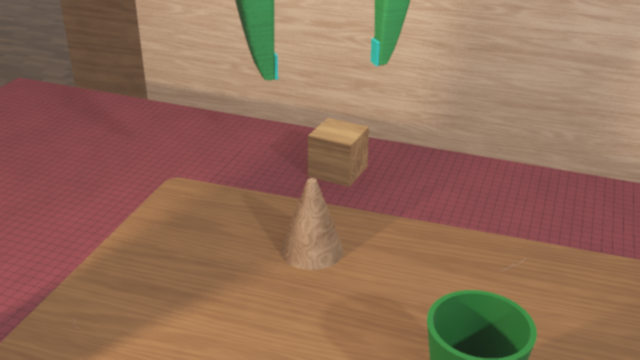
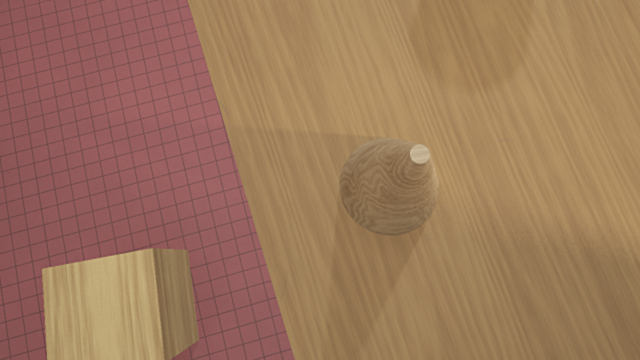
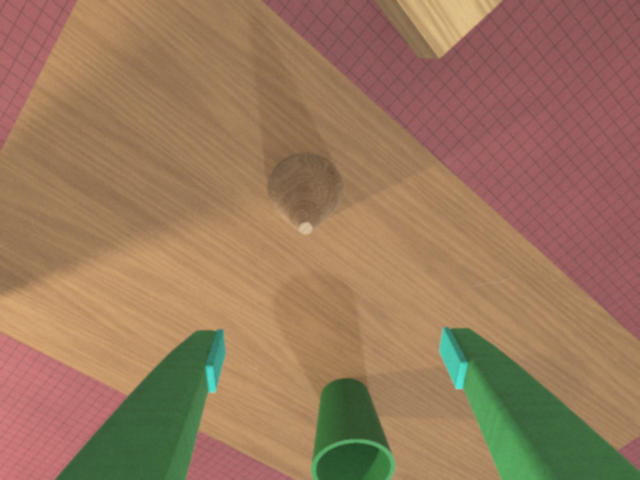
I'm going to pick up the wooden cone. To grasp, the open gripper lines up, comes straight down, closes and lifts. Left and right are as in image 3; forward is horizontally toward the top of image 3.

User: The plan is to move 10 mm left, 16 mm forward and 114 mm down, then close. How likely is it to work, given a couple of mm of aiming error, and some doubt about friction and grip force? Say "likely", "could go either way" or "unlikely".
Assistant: unlikely

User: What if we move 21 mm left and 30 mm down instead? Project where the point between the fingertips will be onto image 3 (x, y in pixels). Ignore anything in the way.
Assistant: (277, 294)

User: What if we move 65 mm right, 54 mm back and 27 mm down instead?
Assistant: (466, 391)

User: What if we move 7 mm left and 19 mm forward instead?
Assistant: (311, 294)

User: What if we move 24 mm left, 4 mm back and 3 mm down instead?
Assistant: (266, 345)
